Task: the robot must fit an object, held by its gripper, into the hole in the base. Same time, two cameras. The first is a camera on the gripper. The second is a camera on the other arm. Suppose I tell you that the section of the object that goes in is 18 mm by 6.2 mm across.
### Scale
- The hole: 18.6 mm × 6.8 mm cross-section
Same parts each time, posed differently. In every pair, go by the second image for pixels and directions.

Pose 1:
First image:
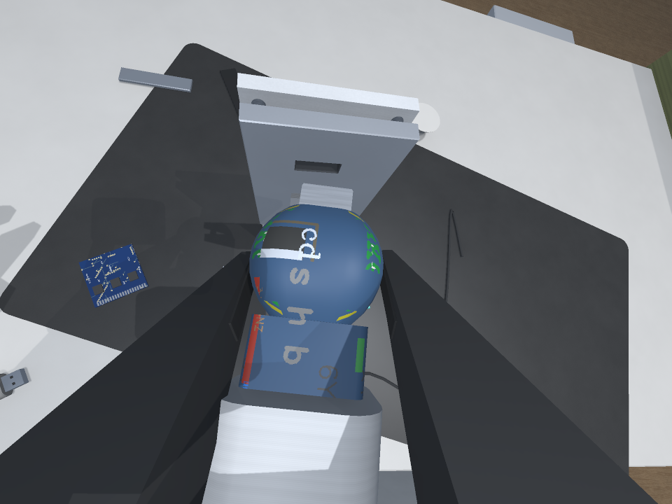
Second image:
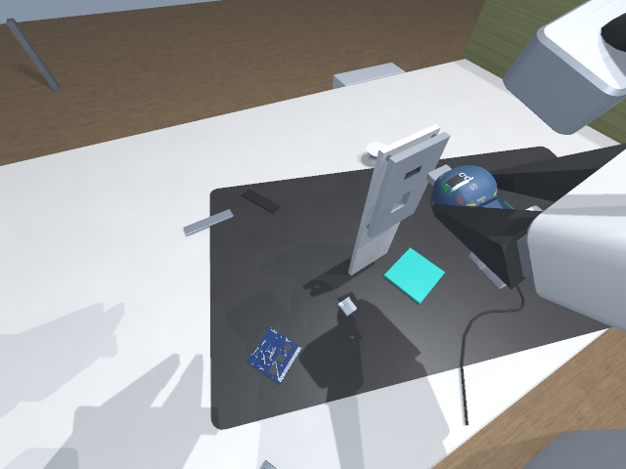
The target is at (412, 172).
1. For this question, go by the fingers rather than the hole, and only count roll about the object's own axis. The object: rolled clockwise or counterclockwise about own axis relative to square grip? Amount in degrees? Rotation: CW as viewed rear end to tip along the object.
2.7° clockwise
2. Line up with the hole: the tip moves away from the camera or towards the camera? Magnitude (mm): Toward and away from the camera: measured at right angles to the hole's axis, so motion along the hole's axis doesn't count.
8 mm away
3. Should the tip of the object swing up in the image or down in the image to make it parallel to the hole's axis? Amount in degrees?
5.6° down
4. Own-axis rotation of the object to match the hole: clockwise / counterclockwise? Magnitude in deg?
8.4° clockwise
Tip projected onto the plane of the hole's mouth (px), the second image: (419, 159)
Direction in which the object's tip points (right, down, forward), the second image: [-0.44, -0.73, 0.53]

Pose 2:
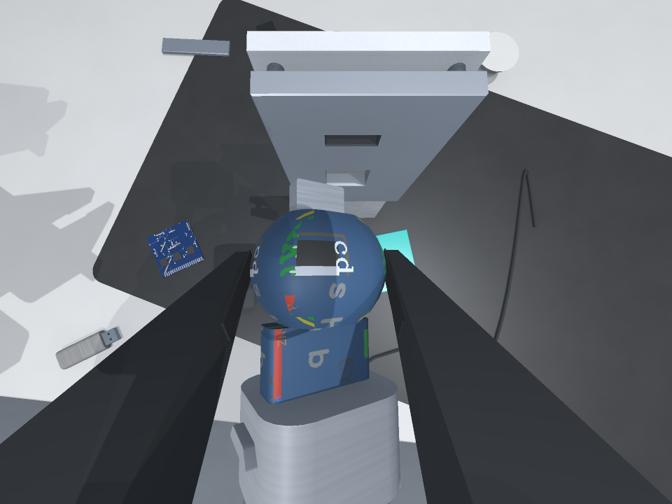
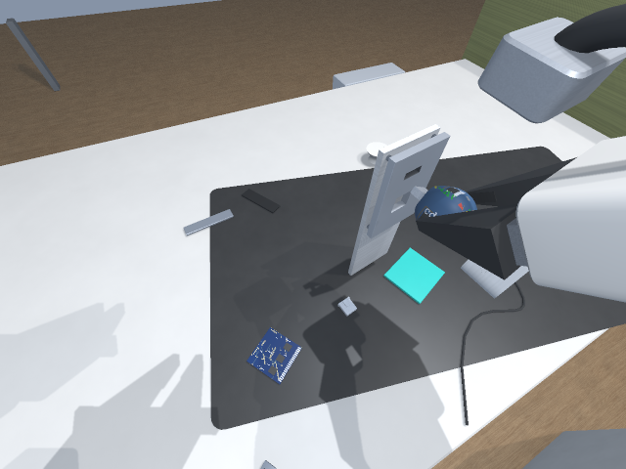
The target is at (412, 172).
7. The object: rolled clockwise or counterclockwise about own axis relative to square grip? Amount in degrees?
31.3° clockwise
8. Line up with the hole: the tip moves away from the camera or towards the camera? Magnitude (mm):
10 mm away
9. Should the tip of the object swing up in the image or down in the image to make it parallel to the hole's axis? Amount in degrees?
0.0°
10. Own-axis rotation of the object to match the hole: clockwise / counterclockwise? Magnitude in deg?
31.3° counterclockwise
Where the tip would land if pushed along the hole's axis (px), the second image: (402, 177)
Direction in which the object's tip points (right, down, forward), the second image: [-0.57, -0.67, 0.48]

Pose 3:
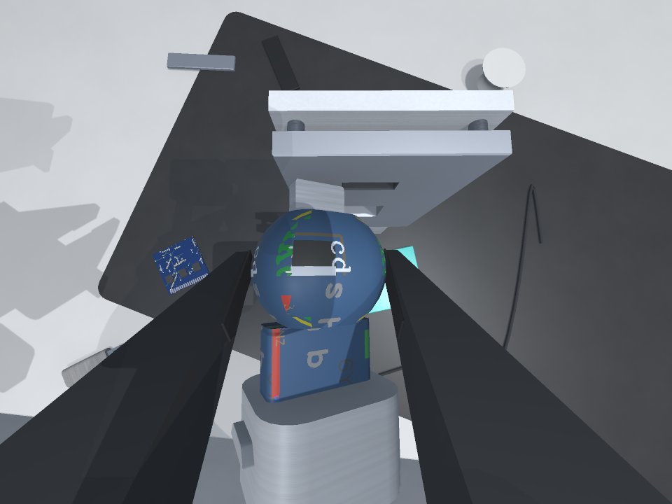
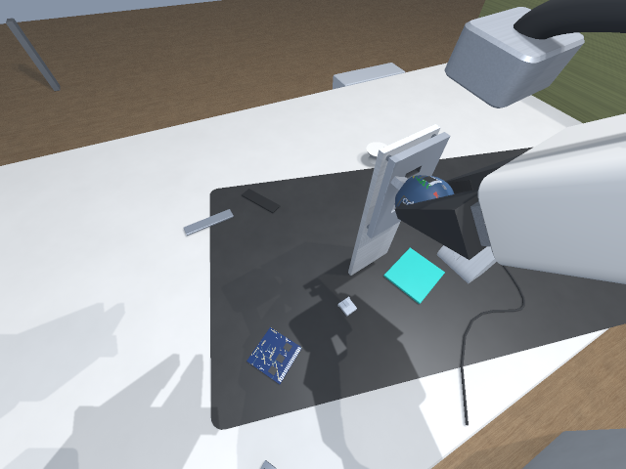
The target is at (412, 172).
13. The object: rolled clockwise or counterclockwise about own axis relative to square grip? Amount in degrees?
28.4° clockwise
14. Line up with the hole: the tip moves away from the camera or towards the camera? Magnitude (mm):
14 mm away
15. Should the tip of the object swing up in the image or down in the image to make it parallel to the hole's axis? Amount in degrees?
0.0°
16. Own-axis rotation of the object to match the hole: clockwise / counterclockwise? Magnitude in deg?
28.4° counterclockwise
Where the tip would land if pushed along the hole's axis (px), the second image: (397, 179)
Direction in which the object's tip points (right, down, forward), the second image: [-0.57, -0.67, 0.48]

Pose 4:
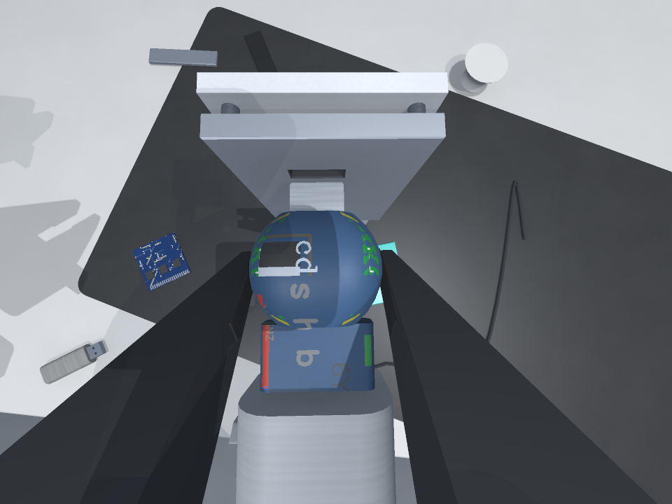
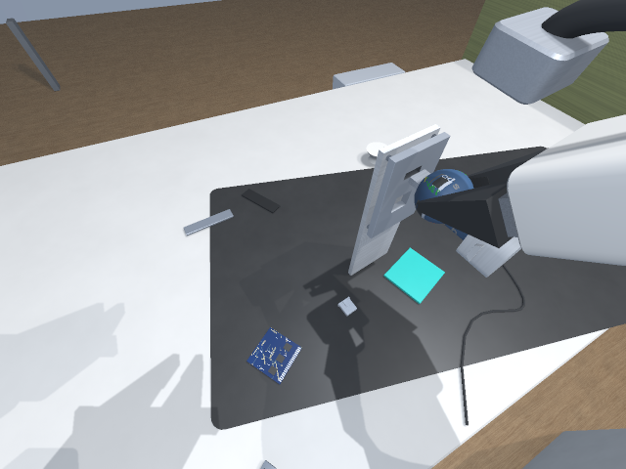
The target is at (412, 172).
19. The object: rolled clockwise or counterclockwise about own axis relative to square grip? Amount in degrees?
0.0°
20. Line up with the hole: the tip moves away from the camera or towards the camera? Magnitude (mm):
0 mm
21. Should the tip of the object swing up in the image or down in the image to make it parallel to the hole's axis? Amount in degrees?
0.0°
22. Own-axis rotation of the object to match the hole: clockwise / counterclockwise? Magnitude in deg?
0.0°
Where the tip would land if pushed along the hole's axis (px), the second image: (412, 172)
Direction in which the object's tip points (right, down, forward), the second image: [-0.57, -0.67, 0.48]
